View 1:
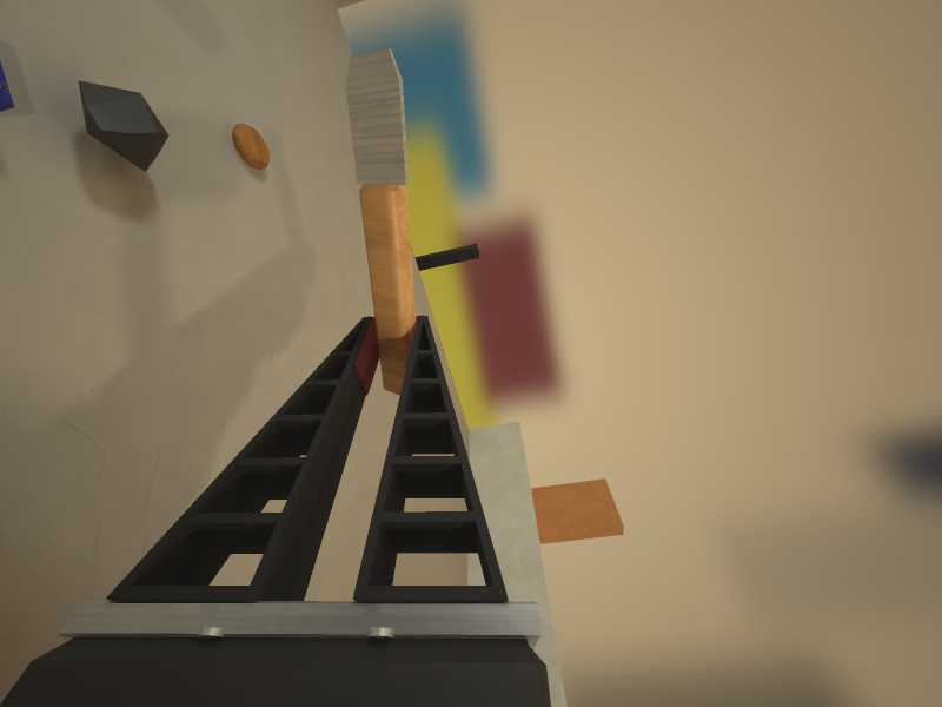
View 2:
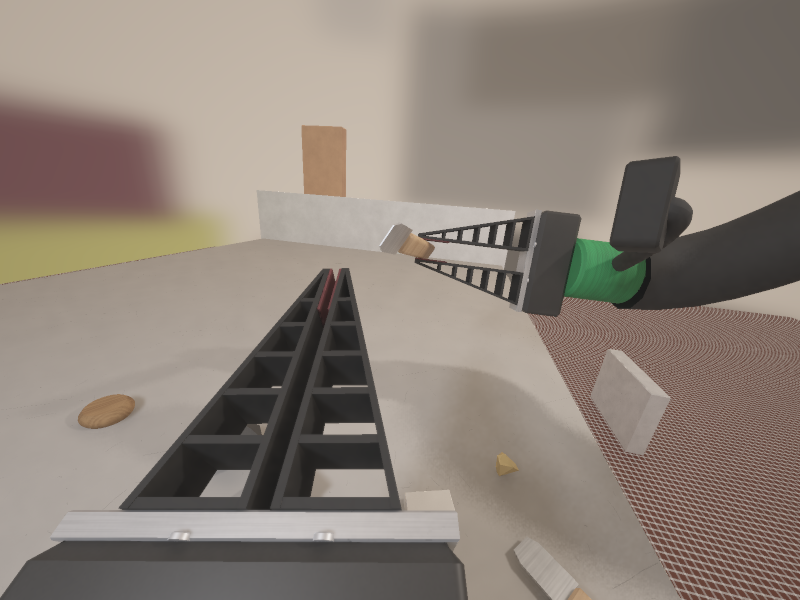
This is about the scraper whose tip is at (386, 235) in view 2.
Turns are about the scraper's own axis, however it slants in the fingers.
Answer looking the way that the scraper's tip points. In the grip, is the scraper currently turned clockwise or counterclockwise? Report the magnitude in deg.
counterclockwise, 29°
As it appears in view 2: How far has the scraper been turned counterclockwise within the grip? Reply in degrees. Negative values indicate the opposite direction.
-29
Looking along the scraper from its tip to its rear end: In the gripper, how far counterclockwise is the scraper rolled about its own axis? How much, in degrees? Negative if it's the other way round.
-29
